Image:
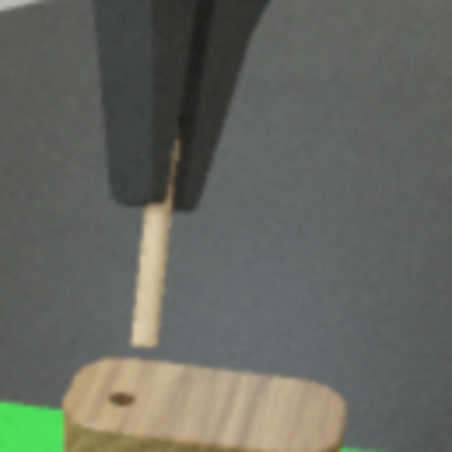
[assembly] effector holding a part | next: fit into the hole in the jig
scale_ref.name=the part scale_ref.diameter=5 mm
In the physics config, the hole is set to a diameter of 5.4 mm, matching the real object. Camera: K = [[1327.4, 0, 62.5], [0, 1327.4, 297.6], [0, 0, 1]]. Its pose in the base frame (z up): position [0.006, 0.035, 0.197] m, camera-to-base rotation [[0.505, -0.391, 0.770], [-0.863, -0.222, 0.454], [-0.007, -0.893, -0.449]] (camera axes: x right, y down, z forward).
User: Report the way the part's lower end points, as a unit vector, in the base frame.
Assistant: [-0.50, -0.16, -0.85]
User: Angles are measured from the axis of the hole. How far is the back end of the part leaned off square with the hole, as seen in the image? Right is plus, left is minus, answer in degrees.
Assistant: 5°
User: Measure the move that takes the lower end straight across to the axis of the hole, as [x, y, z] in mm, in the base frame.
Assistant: [-2.9, 3.2, 0.0]
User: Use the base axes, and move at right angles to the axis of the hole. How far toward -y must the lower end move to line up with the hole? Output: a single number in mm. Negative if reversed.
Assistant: -3
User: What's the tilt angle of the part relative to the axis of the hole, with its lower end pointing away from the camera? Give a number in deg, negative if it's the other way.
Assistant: -31
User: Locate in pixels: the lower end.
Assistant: (143, 346)
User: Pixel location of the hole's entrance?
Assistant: (122, 398)
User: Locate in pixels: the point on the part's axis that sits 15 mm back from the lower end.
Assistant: (151, 272)
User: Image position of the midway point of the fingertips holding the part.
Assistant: (153, 207)
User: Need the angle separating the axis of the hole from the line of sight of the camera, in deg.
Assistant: 59
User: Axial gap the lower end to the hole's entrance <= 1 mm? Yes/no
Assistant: no
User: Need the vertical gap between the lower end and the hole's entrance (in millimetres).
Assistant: 12
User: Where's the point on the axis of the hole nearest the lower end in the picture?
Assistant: (123, 348)
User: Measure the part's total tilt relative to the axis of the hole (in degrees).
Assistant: 32
